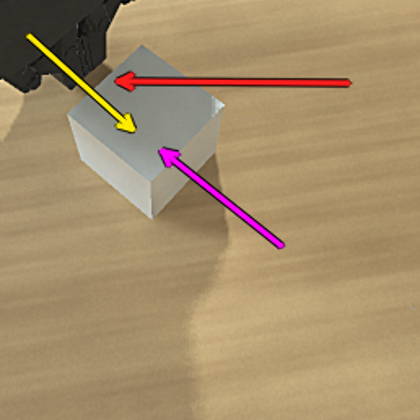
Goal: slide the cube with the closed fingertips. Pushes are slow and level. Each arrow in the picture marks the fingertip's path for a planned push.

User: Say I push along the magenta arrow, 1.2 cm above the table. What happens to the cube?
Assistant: It slides along with almost no turn.

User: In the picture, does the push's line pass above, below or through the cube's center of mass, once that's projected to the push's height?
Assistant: Through it

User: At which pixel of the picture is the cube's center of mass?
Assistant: (147, 134)

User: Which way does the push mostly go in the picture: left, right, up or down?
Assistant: left

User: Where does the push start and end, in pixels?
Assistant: From (281, 245) to (162, 151)
